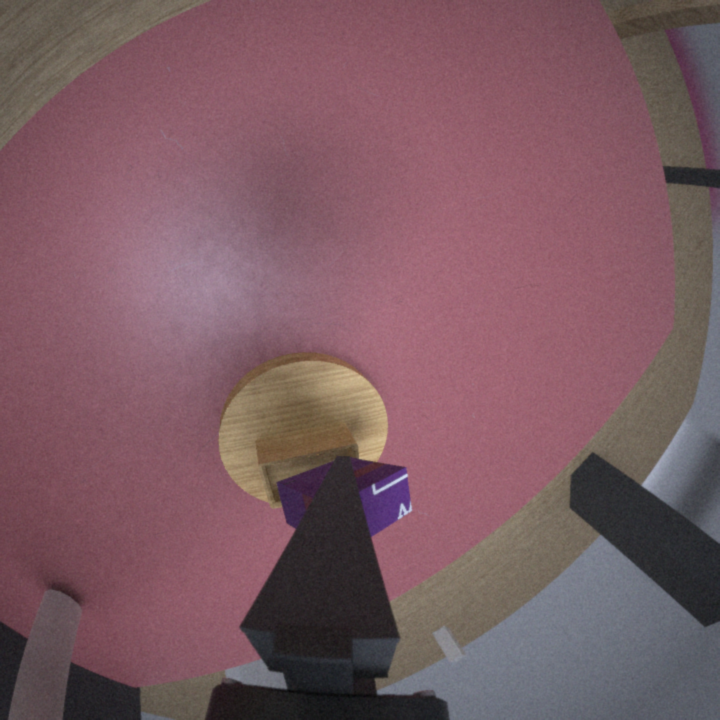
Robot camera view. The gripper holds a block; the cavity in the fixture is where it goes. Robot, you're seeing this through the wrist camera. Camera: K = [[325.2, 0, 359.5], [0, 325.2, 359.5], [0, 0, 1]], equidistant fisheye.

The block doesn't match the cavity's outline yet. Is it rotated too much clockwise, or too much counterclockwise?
It's rotated too much clockwise.
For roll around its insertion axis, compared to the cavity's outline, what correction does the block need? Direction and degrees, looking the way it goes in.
Counterclockwise 5.8°
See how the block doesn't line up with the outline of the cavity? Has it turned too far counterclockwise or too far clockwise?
clockwise
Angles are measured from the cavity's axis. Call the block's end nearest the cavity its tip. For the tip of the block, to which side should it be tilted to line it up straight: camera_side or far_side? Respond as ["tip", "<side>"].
["tip", "camera_side"]
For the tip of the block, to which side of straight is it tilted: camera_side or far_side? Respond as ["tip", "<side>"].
["tip", "far_side"]
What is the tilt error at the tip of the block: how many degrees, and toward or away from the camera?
18.1° away from the camera
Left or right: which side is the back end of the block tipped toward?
Right
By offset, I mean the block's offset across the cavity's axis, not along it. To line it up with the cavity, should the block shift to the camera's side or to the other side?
the other side
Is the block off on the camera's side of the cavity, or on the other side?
the camera's side
